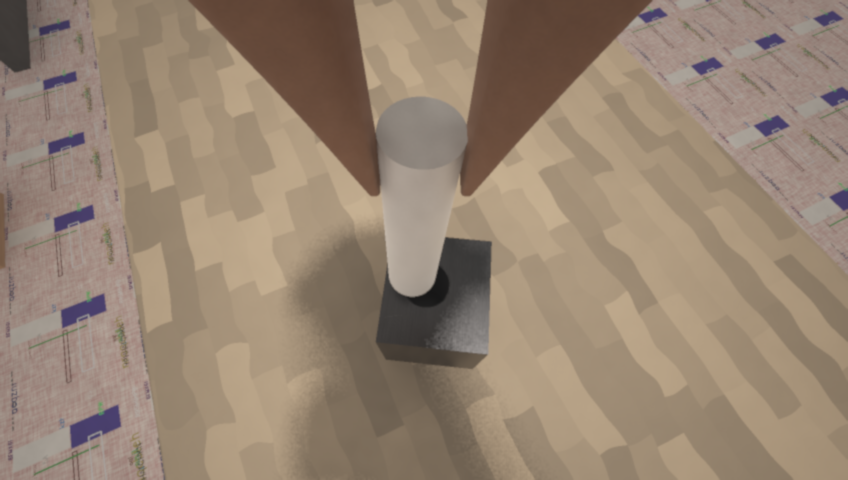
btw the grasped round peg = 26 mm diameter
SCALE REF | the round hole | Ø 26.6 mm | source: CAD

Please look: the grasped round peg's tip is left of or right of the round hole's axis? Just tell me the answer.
left

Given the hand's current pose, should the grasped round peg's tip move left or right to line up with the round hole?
right

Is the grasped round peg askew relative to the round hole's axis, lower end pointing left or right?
left

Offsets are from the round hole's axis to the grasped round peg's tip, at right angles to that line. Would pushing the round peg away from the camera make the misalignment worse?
Yes

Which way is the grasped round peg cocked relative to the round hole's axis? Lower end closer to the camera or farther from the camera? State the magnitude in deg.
0 degrees

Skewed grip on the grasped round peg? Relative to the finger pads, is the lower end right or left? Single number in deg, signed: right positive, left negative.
-2

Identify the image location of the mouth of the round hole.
(426, 283)

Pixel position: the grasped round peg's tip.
(412, 273)

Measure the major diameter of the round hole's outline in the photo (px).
46 px

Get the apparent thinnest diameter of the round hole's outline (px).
44 px

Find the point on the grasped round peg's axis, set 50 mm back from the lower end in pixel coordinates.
(414, 235)

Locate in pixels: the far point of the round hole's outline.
(426, 261)

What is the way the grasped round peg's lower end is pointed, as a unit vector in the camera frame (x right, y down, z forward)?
[-0.04, 0.42, 0.91]

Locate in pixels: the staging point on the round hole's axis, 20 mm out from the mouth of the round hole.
(426, 271)

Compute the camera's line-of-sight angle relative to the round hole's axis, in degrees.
18 degrees

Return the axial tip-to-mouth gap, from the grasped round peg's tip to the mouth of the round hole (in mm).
8.1 mm

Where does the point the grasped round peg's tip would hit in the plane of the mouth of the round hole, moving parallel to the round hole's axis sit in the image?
(412, 278)
